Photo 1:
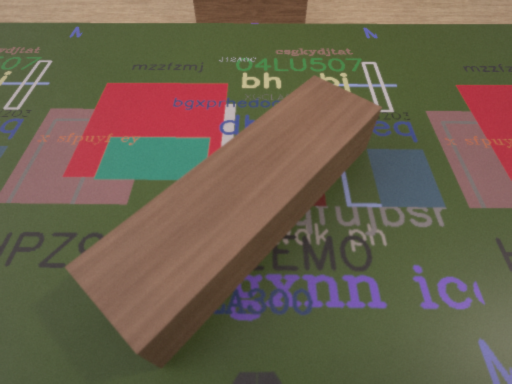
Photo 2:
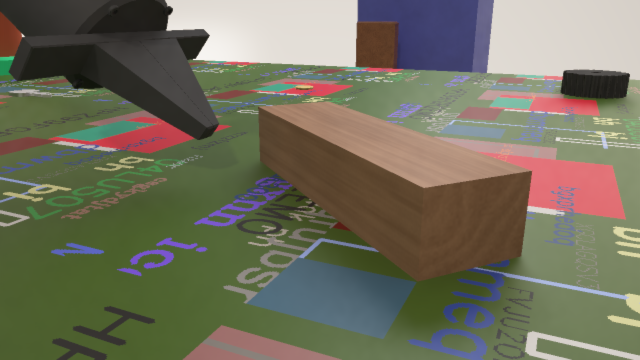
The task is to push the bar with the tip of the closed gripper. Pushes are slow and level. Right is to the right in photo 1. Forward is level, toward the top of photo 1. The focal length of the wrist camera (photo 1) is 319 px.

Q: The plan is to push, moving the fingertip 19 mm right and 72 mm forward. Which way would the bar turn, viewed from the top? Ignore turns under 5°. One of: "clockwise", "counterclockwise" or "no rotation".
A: counterclockwise
